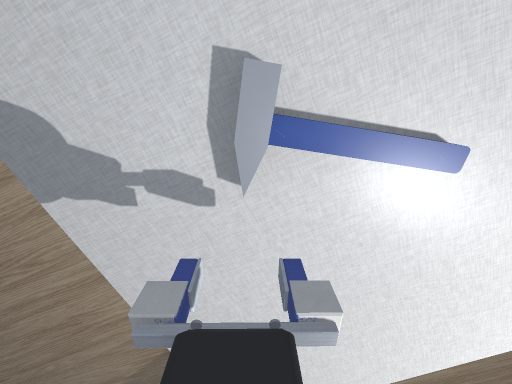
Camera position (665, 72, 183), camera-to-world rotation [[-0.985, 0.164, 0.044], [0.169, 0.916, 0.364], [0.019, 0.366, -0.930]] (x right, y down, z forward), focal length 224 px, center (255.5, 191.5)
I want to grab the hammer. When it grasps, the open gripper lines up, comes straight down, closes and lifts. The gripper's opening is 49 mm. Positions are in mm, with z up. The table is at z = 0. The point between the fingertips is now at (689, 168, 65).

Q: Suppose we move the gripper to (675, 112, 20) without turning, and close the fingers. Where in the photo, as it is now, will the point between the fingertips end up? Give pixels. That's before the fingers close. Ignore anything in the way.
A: (247, 163)

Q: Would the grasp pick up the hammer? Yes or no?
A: Yes
